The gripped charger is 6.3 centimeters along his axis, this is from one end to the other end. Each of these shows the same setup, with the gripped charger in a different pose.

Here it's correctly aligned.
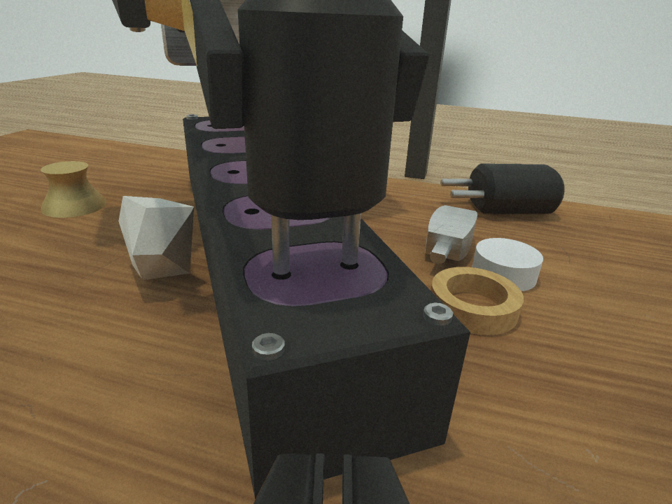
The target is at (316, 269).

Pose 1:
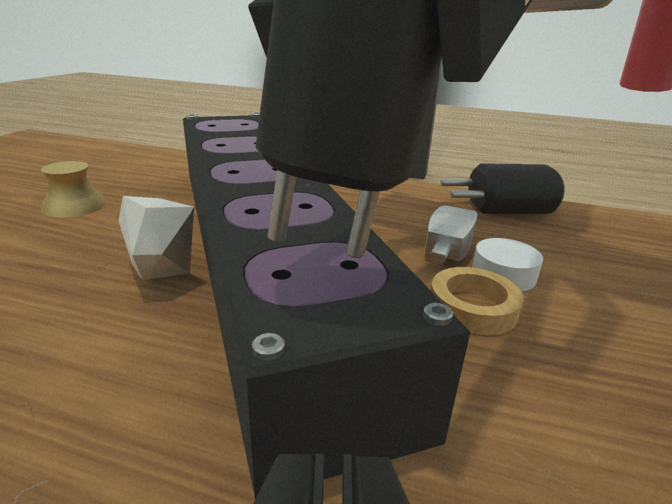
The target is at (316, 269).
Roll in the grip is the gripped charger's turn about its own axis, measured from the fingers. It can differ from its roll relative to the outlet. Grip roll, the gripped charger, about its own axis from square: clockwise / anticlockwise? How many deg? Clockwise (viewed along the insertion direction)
32° anticlockwise
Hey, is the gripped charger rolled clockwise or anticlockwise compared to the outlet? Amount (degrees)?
22° clockwise
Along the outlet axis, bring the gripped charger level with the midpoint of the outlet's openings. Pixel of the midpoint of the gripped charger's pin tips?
(314, 287)

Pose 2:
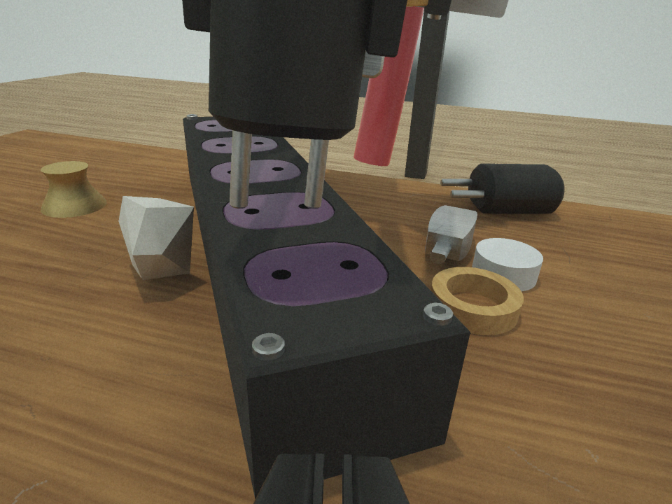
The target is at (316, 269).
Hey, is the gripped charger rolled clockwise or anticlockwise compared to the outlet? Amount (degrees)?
3° anticlockwise
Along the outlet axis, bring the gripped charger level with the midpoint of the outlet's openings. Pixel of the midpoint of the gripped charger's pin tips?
(278, 267)

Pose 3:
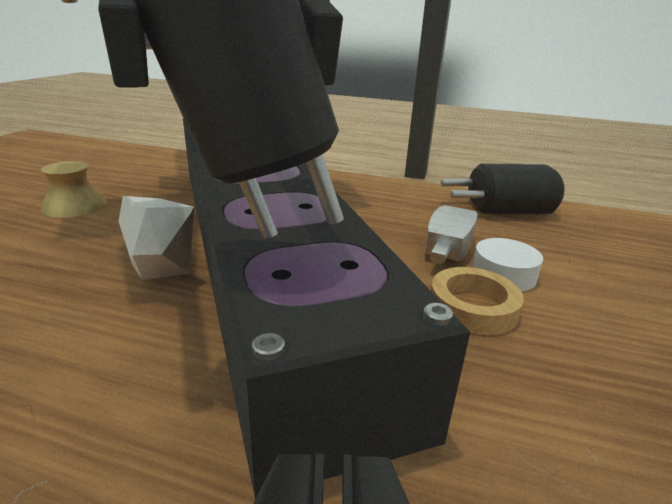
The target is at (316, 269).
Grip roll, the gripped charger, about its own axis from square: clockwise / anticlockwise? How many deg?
33° clockwise
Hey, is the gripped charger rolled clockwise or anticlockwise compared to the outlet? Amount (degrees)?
32° clockwise
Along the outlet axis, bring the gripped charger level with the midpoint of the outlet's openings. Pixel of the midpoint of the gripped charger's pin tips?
(302, 263)

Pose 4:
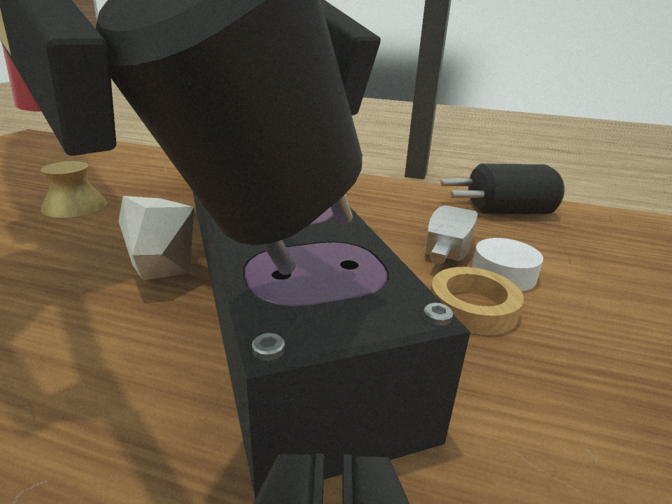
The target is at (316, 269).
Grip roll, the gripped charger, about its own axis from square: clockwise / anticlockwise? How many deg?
0°
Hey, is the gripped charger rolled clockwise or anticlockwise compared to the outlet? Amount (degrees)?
19° anticlockwise
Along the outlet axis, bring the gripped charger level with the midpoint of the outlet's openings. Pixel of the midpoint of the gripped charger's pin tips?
(316, 279)

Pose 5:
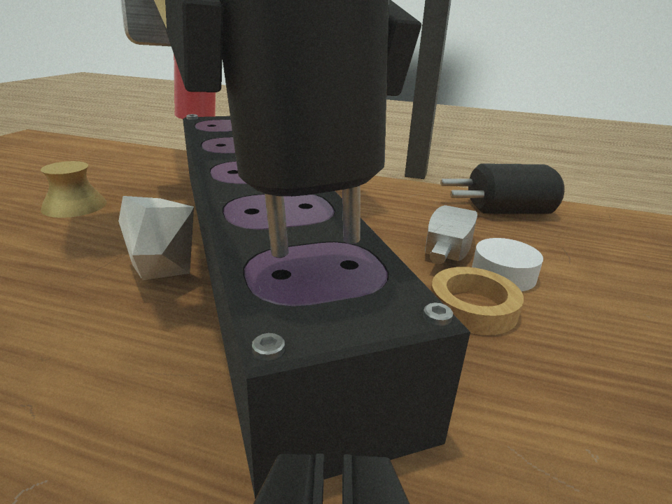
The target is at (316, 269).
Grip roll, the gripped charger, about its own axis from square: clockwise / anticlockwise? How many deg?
5° clockwise
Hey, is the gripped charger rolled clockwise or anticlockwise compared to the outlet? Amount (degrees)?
0°
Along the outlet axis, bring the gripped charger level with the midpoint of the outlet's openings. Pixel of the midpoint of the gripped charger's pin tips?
(316, 274)

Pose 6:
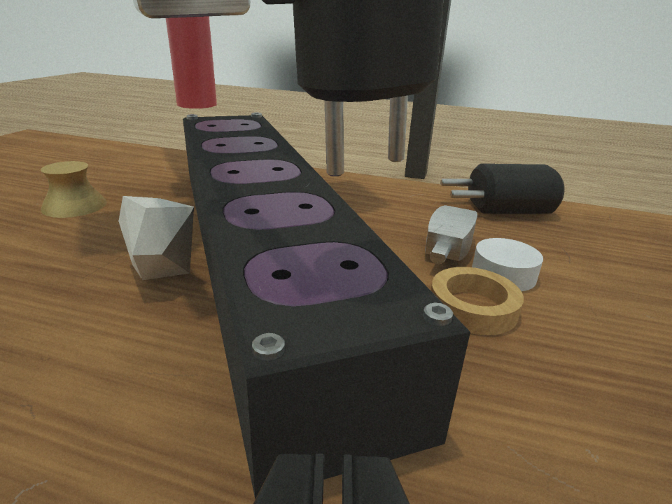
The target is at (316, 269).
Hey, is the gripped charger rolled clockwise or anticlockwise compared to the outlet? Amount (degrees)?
12° anticlockwise
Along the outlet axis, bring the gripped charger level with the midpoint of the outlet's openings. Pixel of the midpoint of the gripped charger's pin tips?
(360, 255)

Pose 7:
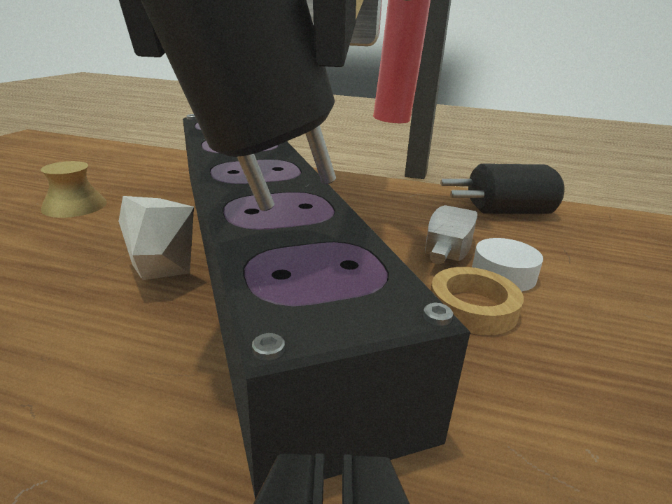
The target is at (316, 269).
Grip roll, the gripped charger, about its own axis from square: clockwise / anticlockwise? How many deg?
28° anticlockwise
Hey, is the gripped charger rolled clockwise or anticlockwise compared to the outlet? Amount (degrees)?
0°
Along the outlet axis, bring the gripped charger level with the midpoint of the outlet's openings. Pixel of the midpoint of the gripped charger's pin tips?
(298, 242)
